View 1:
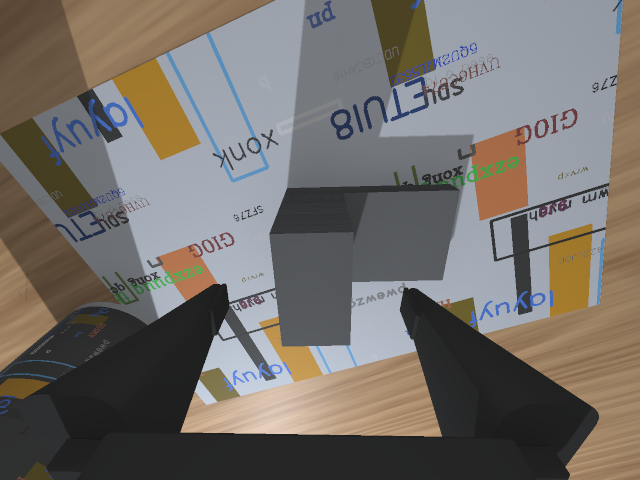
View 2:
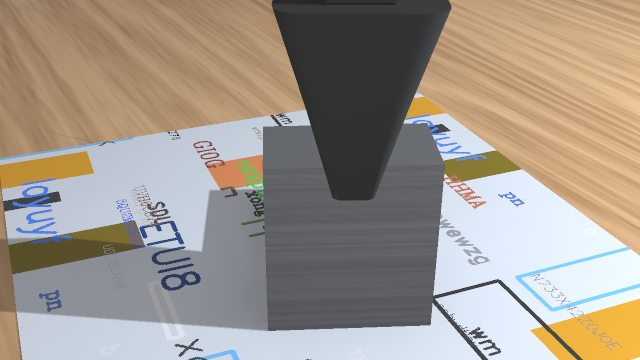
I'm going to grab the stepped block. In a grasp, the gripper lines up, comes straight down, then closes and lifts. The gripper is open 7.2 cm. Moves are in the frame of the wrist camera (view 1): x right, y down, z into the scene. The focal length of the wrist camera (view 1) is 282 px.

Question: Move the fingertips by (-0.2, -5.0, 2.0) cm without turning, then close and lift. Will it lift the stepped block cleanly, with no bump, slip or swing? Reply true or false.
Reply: true

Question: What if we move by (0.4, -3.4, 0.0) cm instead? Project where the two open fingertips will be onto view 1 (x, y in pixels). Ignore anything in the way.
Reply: (237, 212) and (410, 217)

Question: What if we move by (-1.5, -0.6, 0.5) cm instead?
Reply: (198, 279) and (363, 283)

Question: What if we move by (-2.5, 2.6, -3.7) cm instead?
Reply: (99, 413) and (352, 417)

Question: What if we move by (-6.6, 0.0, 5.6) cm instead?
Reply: (149, 277) and (267, 279)
